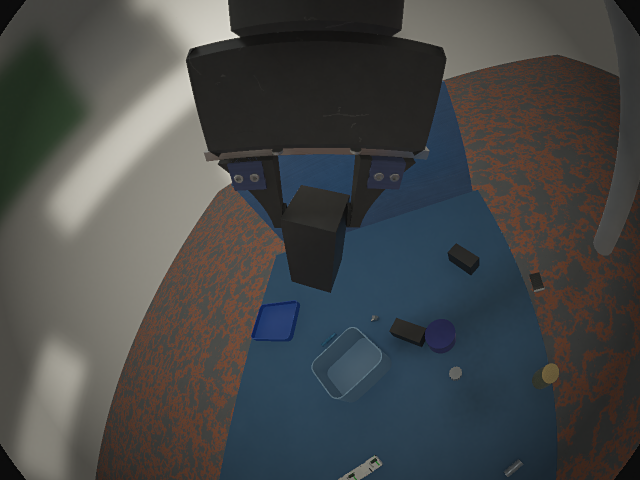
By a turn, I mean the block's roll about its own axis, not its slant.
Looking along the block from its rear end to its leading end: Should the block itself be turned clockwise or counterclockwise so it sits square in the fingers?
Counterclockwise
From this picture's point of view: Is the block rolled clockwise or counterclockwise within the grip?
Clockwise
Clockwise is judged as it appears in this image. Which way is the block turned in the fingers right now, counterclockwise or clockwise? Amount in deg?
Clockwise, 19°
